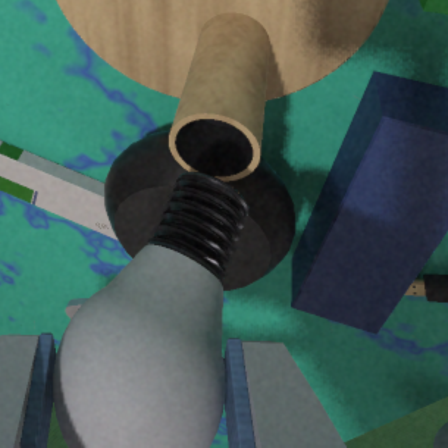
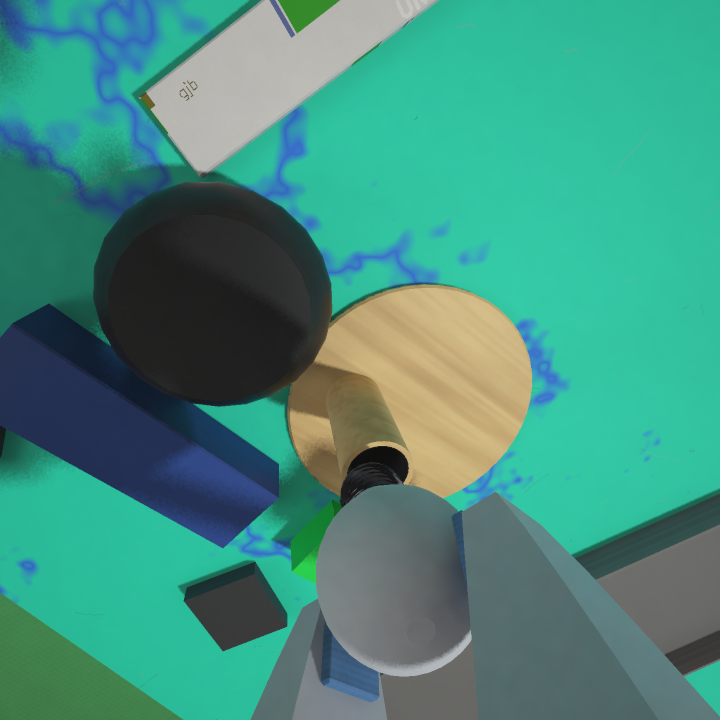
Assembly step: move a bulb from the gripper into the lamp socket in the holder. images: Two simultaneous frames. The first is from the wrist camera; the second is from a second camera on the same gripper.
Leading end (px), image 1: (213, 193)
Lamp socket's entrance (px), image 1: (213, 148)
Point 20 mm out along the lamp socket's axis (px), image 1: (198, 223)
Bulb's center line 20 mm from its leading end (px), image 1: (176, 284)
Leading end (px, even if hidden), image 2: (371, 492)
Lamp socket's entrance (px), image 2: (378, 472)
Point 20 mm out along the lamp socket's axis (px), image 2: (395, 525)
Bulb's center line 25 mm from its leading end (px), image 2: (388, 540)
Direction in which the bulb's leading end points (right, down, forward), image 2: [-0.11, -0.08, 0.99]
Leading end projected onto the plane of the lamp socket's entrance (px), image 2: (365, 470)
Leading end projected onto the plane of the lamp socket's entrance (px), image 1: (218, 161)
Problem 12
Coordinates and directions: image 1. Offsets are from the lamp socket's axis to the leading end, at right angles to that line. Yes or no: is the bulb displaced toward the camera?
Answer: No
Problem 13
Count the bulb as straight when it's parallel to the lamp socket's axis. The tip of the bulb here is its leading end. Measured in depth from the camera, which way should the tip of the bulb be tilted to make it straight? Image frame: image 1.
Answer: Away from the camera
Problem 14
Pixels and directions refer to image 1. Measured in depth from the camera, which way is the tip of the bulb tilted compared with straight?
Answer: Toward the camera
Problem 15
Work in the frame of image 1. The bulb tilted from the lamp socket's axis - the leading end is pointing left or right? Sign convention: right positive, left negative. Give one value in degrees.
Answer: 11
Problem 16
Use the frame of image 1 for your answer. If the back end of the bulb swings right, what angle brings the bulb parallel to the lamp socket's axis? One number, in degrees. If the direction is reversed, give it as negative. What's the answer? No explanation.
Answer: 11
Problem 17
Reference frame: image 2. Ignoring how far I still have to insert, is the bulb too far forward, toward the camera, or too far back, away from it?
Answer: It's too far forward.
